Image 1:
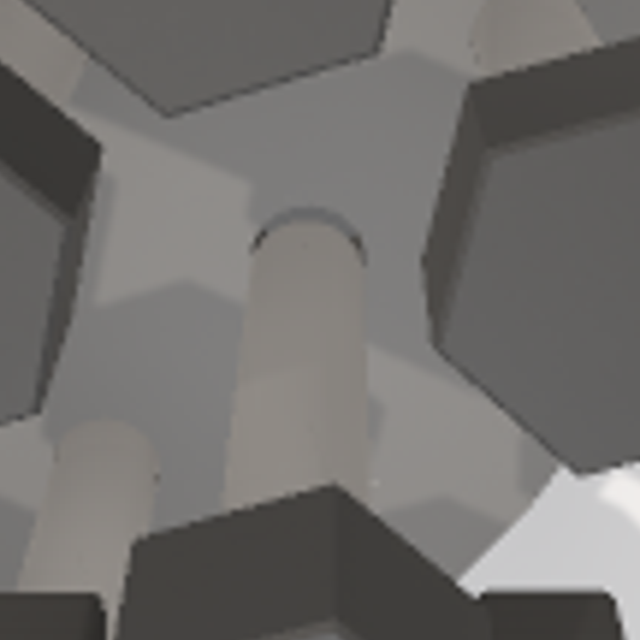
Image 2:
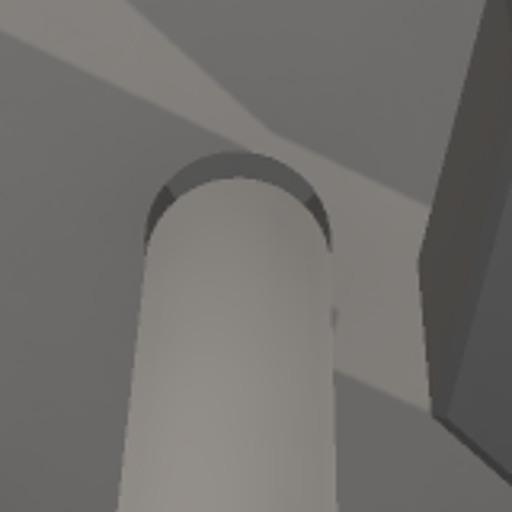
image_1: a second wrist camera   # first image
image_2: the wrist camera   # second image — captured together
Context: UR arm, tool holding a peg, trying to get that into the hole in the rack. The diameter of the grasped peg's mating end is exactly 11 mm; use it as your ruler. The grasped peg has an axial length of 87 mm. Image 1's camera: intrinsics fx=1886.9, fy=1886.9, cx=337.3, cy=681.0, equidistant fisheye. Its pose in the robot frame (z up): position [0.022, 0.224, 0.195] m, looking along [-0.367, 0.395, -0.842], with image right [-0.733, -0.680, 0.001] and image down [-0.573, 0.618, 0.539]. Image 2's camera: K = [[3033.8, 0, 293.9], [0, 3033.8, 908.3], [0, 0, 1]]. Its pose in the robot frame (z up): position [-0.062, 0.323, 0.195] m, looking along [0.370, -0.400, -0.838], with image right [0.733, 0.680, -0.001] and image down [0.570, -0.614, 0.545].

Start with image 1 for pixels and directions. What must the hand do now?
It's lined up and straight, so guide it straight in.
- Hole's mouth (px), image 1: [307, 259]
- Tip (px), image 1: [306, 274]
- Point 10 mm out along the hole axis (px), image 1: [306, 295]
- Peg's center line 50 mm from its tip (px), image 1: [296, 515]
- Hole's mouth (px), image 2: [237, 242]
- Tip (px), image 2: [238, 267]
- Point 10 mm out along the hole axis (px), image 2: [235, 304]
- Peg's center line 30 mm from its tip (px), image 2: [228, 482]
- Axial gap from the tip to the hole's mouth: 4.2 mm
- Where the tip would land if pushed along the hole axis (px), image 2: [239, 242]
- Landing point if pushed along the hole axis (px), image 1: [307, 260]
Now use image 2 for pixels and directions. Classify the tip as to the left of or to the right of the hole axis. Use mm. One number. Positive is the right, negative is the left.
0.1
